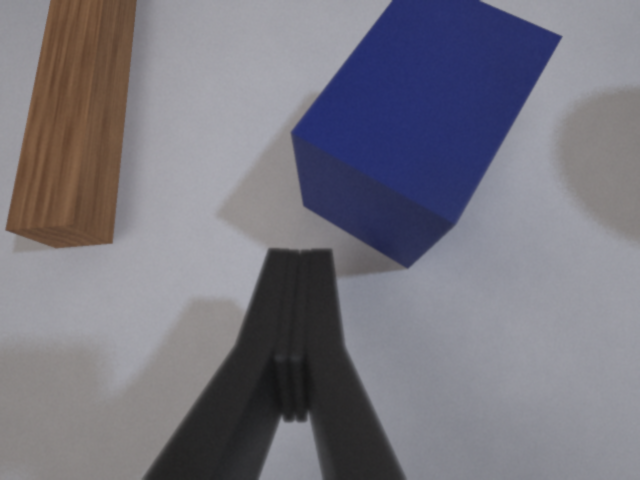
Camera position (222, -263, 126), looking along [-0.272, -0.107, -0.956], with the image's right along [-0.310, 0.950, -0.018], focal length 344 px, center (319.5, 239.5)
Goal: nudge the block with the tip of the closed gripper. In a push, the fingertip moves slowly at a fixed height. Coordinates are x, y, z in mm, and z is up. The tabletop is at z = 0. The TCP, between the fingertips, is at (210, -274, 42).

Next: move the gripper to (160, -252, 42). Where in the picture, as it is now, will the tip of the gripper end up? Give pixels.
(434, 137)

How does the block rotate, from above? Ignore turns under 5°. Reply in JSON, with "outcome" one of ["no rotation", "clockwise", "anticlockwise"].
{"outcome": "anticlockwise"}
